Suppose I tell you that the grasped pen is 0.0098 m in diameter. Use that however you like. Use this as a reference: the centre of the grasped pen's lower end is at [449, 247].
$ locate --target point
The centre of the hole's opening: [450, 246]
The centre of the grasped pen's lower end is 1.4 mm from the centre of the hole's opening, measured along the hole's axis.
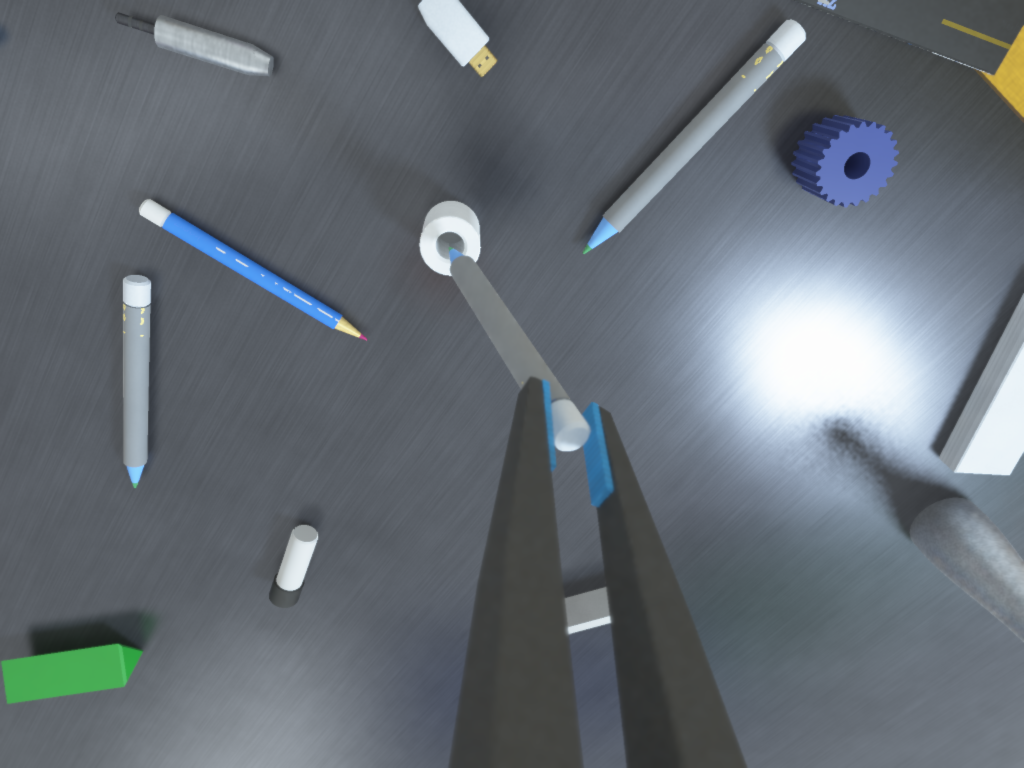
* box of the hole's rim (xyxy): [435, 232, 464, 260]
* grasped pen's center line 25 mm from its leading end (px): [470, 279]
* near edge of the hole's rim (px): [451, 232]
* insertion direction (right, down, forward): [-0.06, -0.48, 0.87]
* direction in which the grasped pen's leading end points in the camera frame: [-0.36, -0.59, 0.72]
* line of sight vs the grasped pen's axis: 31°
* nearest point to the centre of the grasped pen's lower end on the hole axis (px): [449, 247]
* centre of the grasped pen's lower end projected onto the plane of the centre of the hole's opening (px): [449, 246]
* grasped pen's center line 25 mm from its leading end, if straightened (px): [447, 269]

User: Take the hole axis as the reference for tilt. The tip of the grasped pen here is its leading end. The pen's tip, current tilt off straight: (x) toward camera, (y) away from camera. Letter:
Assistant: x

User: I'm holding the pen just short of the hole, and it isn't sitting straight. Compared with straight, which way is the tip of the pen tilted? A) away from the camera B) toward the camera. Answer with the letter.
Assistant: B
